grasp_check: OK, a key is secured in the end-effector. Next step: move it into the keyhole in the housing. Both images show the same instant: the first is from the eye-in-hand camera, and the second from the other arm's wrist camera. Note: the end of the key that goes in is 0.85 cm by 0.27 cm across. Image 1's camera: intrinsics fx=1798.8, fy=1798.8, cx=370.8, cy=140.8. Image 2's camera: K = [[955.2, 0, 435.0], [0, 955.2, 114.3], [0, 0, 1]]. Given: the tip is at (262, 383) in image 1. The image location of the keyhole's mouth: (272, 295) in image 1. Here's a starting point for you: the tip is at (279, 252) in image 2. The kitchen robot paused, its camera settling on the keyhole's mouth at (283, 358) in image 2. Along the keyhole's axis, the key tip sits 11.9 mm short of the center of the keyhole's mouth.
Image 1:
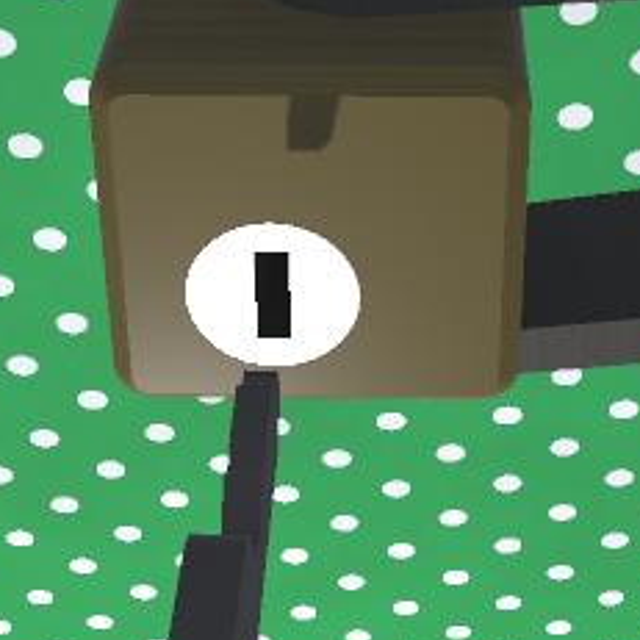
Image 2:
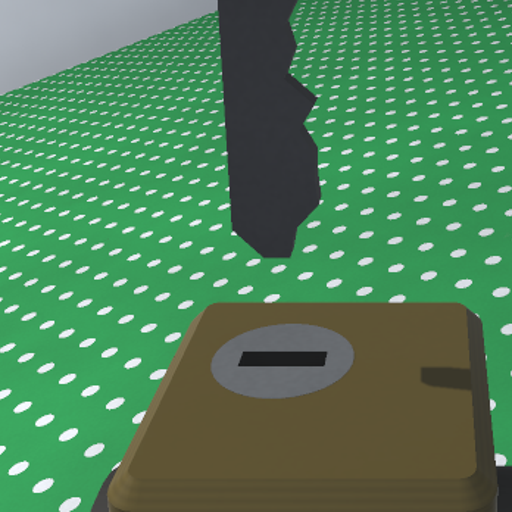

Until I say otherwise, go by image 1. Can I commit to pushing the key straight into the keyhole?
Yes. It's lined up and straight, so slide it straight in.
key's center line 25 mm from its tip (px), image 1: (232, 622)
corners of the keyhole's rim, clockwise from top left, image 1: (253, 252), (288, 252), (291, 338), (257, 338)
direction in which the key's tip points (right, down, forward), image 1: [0.03, -0.51, 0.86]
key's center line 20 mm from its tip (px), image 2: (269, 55)
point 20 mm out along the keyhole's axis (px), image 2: (274, 175)
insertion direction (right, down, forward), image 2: [0.00, 0.96, 0.28]
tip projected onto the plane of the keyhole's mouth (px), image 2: (284, 358)
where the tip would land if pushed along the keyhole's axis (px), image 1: (272, 294)
